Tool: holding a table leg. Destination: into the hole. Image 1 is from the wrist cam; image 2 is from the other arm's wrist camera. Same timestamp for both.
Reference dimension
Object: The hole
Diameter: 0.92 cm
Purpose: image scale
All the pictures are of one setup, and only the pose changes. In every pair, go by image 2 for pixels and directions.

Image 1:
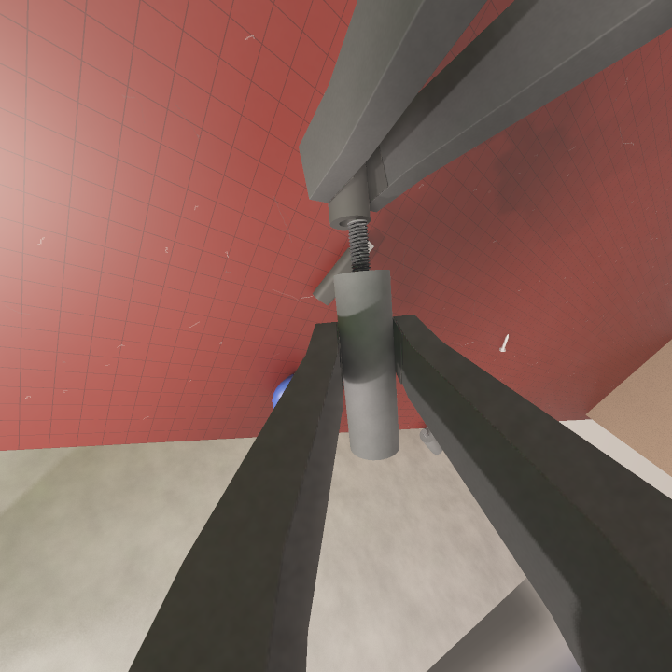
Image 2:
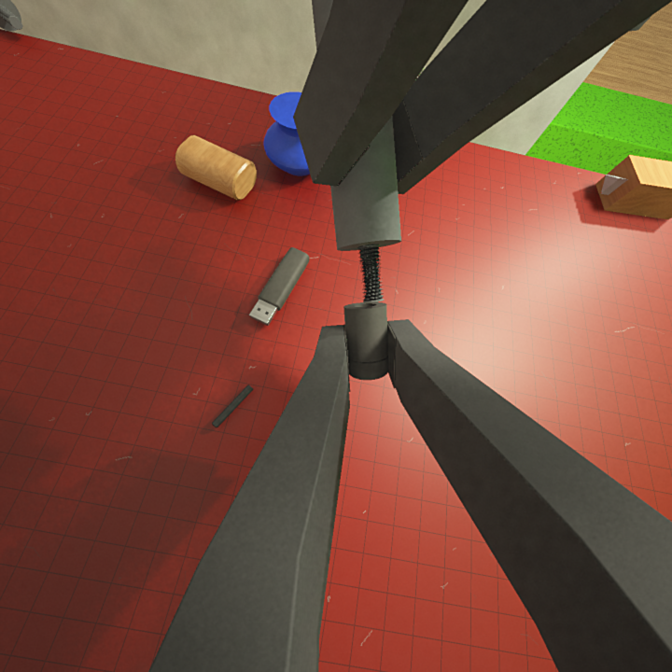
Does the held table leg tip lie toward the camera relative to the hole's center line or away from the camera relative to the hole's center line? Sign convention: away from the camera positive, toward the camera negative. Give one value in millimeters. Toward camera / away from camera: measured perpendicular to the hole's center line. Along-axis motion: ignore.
-7
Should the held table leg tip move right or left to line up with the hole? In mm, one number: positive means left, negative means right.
3
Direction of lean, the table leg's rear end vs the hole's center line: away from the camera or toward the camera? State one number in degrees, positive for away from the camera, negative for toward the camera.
3
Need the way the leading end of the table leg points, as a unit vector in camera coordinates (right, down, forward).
[0.12, 0.97, 0.20]
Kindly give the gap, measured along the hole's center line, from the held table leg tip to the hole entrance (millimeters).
2

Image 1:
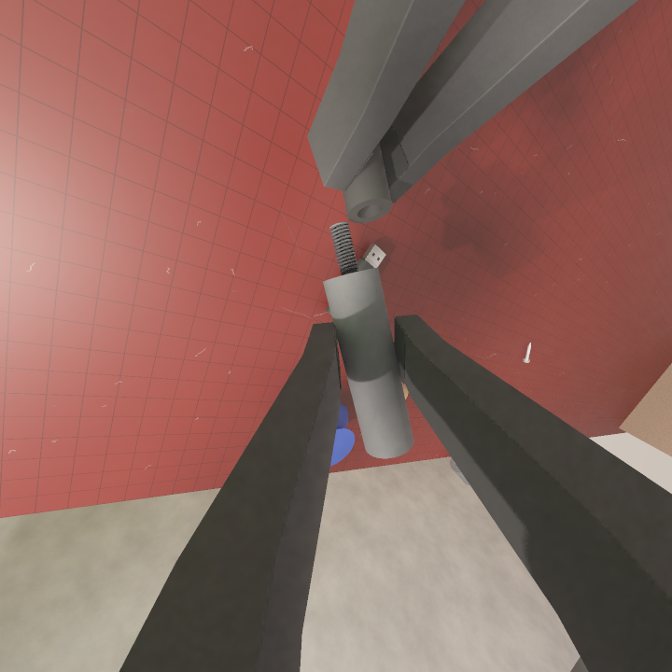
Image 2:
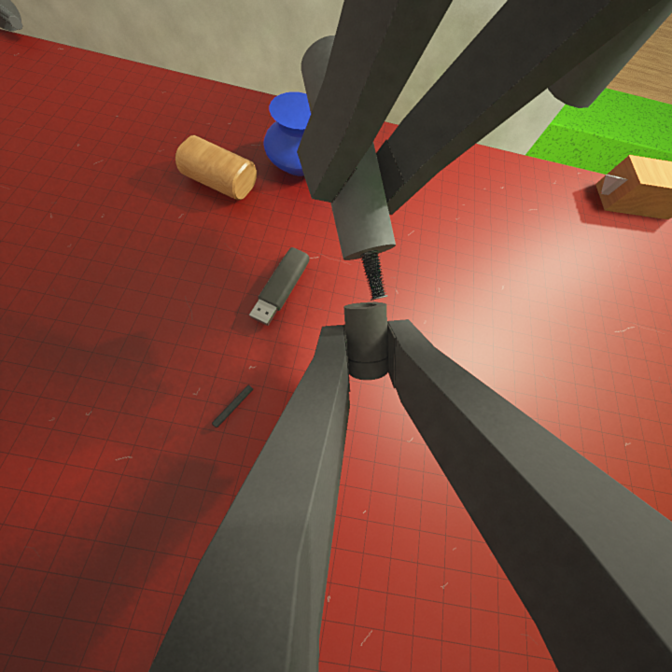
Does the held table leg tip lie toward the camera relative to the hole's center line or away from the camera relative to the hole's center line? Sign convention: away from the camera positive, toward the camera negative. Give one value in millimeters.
11
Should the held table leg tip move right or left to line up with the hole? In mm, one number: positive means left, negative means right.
6
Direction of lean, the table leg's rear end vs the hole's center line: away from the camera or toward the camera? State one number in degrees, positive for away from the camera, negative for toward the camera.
6
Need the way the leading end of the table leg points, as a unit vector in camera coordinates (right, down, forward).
[0.23, 0.97, 0.12]
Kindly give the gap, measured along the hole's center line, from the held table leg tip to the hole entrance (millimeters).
1

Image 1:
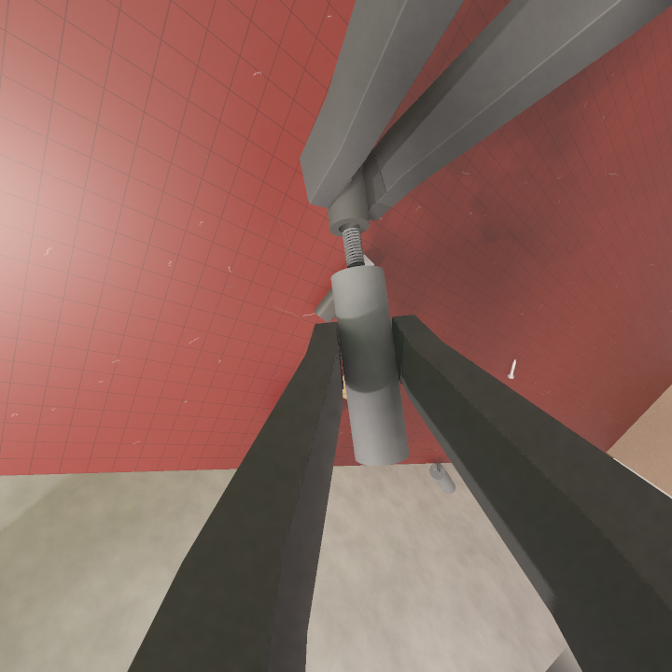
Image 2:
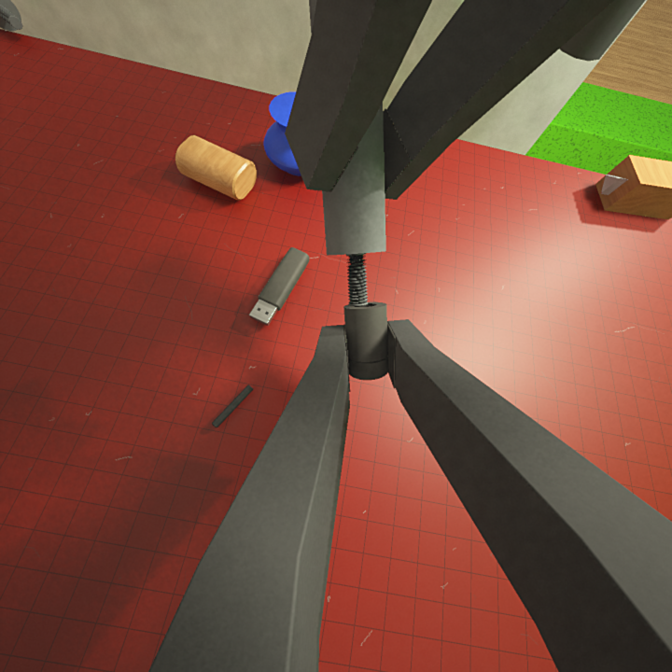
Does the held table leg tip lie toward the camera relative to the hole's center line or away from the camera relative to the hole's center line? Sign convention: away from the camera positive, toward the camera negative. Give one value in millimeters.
2
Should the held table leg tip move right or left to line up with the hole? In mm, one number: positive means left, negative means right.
-3
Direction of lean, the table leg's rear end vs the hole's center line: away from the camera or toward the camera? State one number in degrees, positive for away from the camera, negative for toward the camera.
-3
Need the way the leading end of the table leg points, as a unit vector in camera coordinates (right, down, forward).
[0.07, 0.95, 0.30]
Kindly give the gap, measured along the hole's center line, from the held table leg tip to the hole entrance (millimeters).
0
